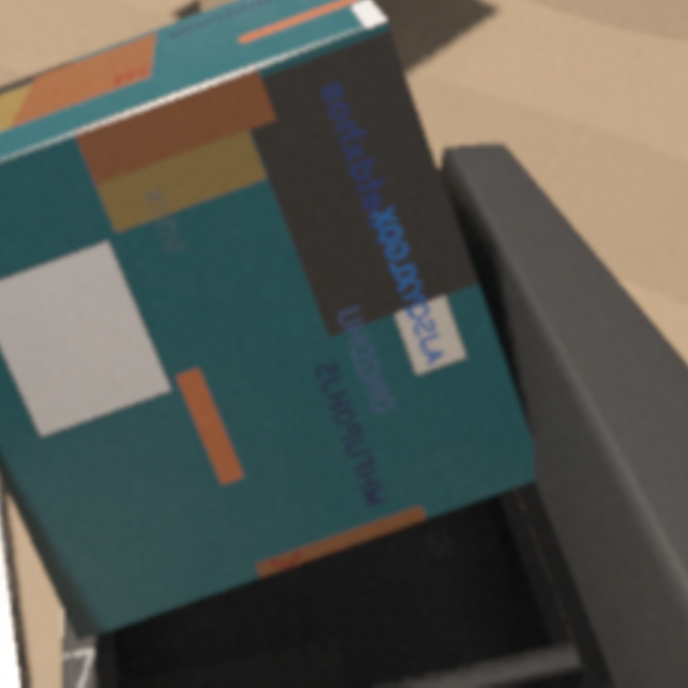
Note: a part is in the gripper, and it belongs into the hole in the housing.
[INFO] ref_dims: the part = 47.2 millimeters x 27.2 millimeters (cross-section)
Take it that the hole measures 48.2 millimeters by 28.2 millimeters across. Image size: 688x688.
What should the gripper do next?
Swing the part's top 13° right and 25° toward the camera, pivoting on its bottom. Move the part 0.6 mm right and 1.0 mm toward the camera. Then push it straight in.
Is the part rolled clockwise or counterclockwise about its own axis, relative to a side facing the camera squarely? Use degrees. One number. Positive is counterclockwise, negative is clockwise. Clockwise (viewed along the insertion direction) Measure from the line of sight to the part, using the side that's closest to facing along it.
-9
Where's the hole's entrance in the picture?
[311, 553]
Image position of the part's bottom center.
[295, 462]
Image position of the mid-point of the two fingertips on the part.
[210, 200]
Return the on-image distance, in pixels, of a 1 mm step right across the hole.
8.3
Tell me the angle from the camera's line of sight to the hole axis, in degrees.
23°
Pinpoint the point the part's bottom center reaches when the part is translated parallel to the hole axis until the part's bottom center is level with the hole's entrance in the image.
[305, 545]
